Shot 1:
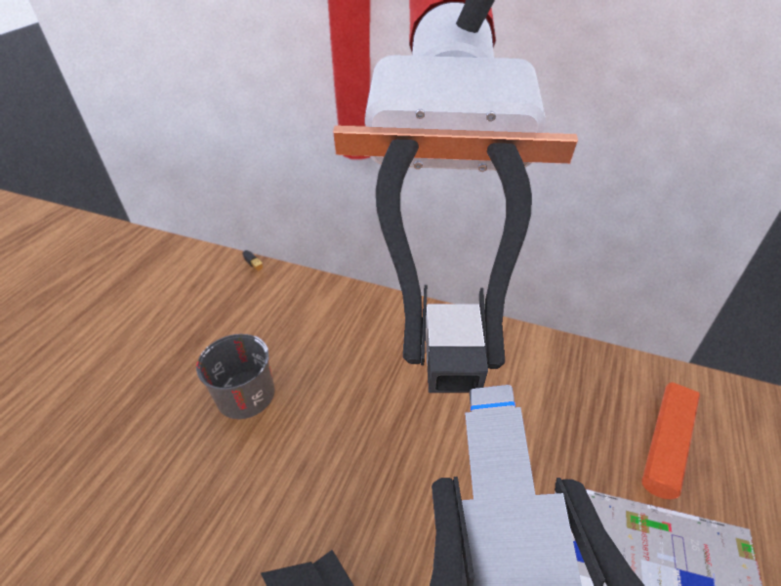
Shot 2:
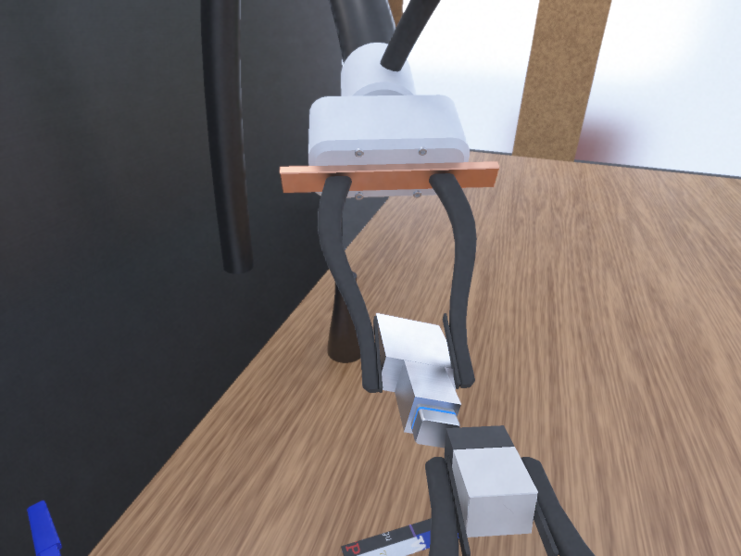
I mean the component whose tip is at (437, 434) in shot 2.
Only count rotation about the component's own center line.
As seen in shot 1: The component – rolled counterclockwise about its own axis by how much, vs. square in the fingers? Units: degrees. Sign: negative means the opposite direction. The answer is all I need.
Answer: 14.9
